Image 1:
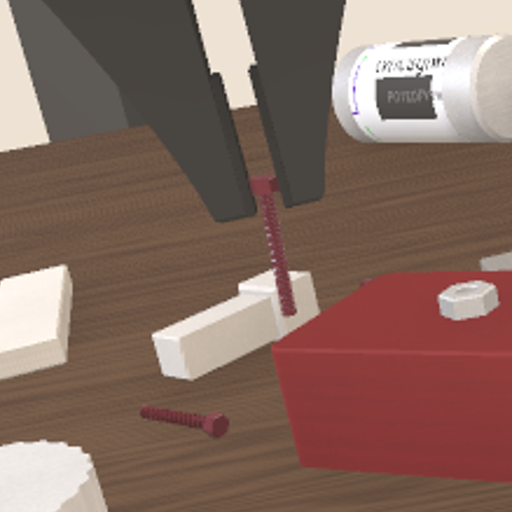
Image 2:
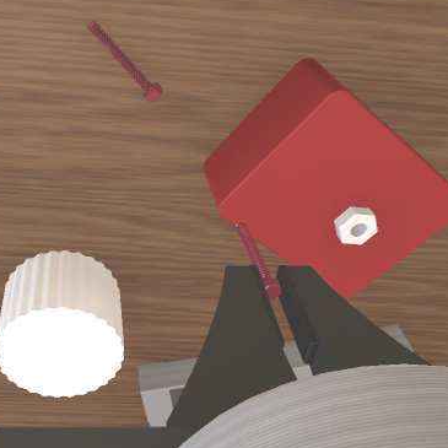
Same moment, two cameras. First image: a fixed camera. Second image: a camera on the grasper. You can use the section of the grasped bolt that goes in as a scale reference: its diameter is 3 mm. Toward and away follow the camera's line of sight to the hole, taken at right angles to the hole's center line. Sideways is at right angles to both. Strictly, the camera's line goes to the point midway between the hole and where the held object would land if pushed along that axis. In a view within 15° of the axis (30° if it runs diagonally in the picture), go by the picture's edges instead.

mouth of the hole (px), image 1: [466, 289]
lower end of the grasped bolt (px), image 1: [289, 314]
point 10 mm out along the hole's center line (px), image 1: [456, 238]
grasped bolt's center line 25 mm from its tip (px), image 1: [264, 184]
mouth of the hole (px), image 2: [359, 230]
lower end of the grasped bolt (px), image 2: [240, 226]
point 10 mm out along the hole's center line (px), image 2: [374, 252]
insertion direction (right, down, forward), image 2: [-0.02, -0.60, 0.80]
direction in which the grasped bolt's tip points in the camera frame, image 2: [-0.07, -0.62, 0.78]
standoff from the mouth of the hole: 1.7 mm
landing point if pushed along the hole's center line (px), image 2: [239, 222]
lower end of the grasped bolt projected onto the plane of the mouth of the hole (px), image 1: [291, 322]

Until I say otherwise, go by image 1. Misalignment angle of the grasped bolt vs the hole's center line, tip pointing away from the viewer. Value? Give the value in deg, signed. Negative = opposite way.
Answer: 2

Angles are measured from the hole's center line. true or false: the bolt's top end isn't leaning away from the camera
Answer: true

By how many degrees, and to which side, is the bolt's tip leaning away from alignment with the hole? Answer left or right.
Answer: 3 degrees, left

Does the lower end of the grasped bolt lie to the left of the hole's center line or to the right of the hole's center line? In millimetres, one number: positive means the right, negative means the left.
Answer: -33.1

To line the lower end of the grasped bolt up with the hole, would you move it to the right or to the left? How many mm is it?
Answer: right, 33.1 mm
